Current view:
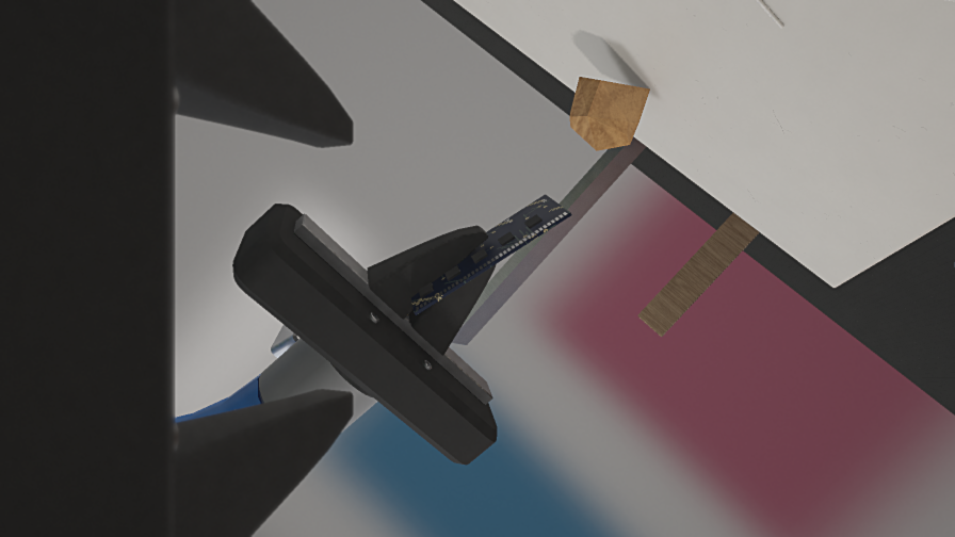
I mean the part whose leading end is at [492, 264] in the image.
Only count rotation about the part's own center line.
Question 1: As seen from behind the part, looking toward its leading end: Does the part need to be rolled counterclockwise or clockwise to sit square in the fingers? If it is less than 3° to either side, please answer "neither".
clockwise

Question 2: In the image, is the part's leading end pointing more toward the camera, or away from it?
toward
